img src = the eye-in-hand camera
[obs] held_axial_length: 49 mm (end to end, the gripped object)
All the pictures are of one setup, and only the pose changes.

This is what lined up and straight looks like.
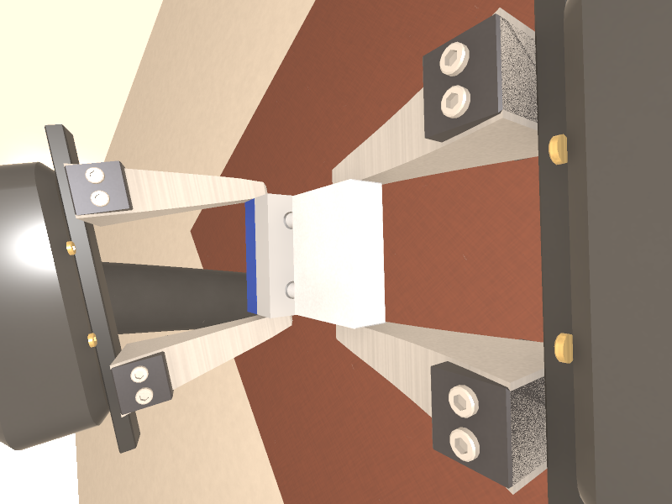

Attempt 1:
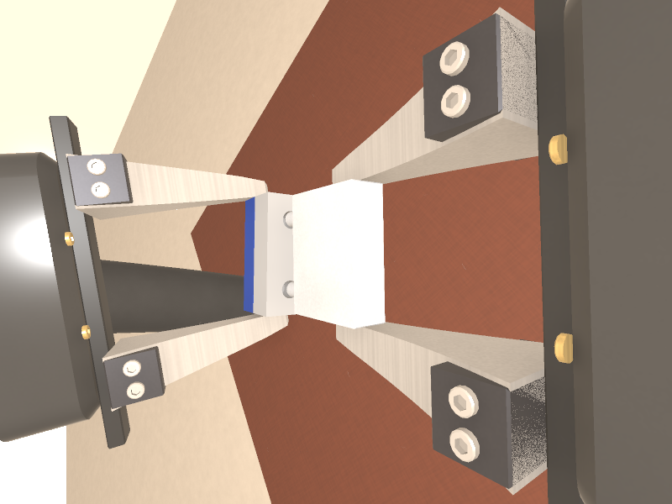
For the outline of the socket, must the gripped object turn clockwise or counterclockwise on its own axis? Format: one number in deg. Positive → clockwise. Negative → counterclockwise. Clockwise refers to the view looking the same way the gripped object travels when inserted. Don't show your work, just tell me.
2
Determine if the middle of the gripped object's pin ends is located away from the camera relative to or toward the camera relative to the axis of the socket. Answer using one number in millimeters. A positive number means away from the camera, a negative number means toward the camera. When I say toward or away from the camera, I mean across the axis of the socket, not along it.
0
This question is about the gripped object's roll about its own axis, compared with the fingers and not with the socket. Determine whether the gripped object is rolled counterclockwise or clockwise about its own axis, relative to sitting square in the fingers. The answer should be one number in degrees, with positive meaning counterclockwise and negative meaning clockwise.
0

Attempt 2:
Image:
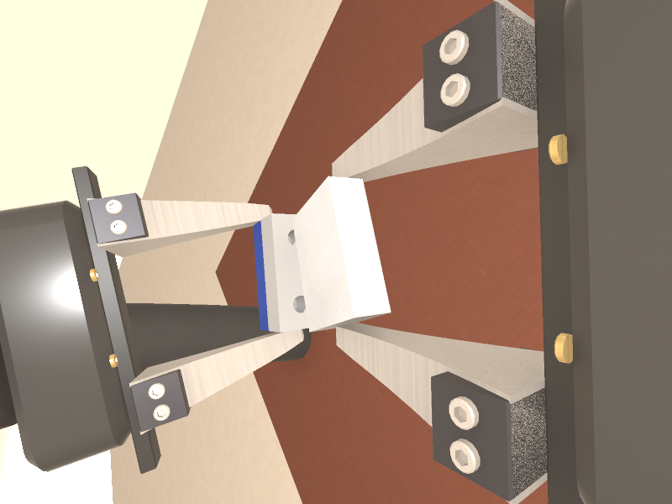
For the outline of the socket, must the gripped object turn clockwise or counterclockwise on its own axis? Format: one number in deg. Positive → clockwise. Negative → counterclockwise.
0
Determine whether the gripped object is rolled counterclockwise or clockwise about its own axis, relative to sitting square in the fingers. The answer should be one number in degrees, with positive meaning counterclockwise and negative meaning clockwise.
1

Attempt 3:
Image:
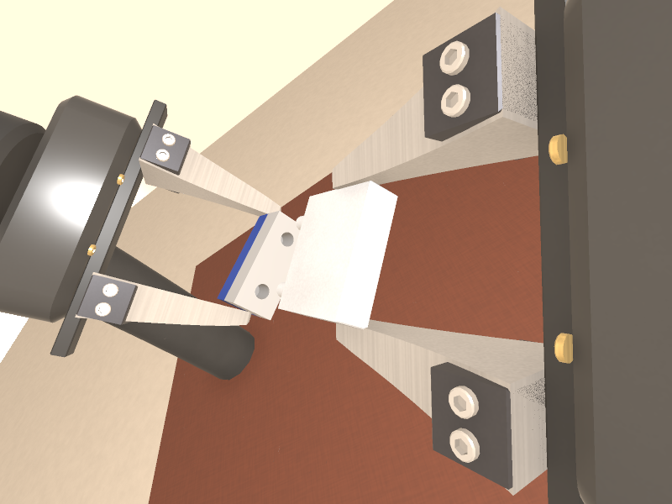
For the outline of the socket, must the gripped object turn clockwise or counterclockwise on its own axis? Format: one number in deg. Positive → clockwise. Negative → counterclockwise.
10
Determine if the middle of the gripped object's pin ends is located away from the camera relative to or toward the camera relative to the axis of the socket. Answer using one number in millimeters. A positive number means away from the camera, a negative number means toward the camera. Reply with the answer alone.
-7
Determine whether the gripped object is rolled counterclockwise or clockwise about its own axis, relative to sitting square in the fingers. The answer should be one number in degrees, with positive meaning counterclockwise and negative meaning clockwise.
-19

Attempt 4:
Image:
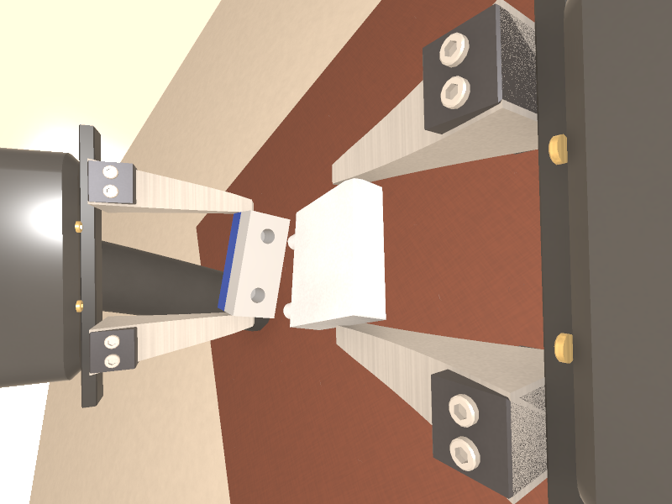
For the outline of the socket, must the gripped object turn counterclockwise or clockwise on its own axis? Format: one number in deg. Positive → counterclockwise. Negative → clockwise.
3
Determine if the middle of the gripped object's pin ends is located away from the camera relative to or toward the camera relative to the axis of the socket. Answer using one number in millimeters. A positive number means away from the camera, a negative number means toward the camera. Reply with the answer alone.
0
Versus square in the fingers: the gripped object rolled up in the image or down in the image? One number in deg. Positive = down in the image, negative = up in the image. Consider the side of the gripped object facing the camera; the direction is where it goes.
-13

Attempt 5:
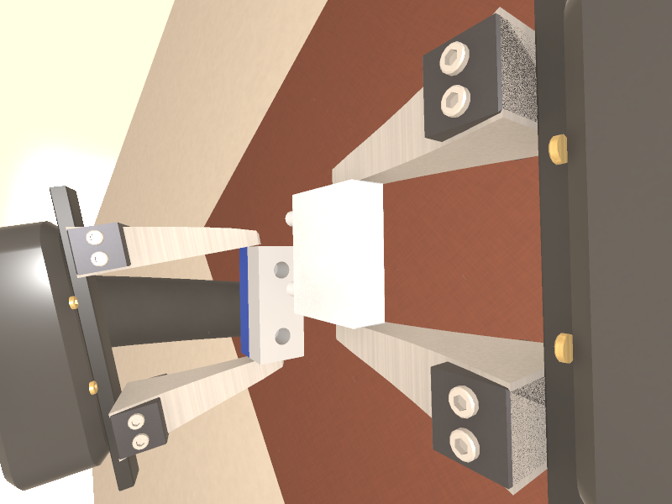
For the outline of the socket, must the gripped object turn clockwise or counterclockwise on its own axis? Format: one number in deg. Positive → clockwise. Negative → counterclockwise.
0
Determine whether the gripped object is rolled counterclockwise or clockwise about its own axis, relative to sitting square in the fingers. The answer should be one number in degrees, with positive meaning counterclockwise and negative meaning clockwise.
0
